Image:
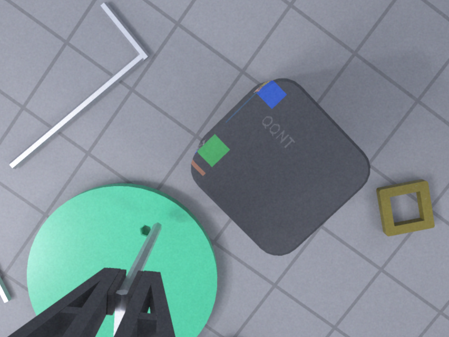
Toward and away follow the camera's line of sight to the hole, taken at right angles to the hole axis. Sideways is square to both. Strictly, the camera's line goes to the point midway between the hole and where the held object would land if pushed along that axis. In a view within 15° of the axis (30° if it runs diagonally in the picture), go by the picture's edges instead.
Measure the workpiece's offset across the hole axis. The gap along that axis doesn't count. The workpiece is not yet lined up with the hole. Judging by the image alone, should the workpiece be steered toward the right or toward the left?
Toward the left

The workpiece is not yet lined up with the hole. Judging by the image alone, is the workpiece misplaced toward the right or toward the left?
Toward the right

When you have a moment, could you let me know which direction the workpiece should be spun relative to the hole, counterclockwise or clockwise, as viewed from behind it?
Counterclockwise

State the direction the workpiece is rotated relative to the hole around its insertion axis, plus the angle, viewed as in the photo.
clockwise, 14°

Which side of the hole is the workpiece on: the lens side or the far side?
the lens side
